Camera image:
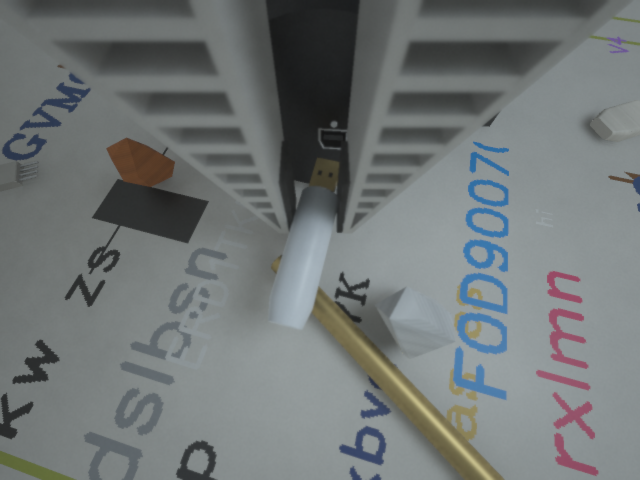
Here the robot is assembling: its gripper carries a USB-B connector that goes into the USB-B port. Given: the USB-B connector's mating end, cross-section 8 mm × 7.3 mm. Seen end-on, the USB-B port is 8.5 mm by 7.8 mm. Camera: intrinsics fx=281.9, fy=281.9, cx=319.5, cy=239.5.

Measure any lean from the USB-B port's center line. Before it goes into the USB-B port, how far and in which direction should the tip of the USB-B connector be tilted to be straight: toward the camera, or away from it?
2° away from the camera

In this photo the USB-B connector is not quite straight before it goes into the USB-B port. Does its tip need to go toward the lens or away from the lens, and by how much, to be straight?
Away from the lens, 2°

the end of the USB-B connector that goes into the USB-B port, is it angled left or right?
right

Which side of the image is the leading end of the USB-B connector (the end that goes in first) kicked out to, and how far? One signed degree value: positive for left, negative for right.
-9°

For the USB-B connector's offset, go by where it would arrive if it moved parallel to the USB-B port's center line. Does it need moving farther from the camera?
No.

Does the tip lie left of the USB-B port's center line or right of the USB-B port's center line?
Left

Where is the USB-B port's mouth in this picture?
(333, 139)

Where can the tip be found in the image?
(329, 166)

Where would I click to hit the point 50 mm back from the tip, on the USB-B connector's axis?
(288, 314)

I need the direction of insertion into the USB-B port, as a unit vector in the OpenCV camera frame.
[0.08, -0.92, 0.39]

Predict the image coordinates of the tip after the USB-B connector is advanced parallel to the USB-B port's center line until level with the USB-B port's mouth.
(330, 149)
